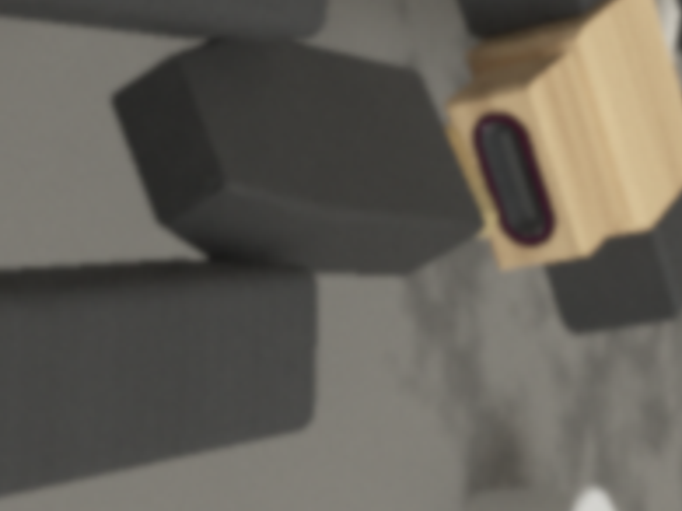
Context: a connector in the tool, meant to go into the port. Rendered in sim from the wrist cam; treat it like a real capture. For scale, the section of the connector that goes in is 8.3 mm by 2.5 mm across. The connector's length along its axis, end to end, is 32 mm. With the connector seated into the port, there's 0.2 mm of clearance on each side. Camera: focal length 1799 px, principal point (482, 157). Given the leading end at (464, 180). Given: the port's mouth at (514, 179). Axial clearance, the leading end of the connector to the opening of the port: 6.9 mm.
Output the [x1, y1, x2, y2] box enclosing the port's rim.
[482, 122, 545, 236]

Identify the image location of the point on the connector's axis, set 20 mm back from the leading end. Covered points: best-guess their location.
(299, 158)

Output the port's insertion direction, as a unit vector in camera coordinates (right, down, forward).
[0.38, -0.33, 0.87]

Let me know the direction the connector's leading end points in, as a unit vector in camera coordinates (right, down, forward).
[0.47, 0.08, 0.88]

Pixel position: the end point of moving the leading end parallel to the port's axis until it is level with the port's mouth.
(502, 147)

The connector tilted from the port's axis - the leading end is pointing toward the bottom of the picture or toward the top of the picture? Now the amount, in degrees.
22.6° down

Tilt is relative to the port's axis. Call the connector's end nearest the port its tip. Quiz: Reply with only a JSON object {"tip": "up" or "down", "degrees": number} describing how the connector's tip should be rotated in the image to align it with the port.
{"tip": "up", "degrees": 22.6}

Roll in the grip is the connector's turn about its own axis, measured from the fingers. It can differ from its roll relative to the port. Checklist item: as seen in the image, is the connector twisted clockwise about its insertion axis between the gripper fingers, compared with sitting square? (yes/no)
No

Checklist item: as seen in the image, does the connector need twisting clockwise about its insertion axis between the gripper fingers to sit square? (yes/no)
Yes

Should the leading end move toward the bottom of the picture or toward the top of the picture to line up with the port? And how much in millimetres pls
2.3 mm down

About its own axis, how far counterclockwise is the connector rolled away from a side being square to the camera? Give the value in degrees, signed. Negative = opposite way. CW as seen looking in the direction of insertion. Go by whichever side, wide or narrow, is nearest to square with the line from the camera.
34.9

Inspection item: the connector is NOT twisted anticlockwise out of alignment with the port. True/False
False

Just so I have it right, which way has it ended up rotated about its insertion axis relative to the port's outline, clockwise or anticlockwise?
Anticlockwise
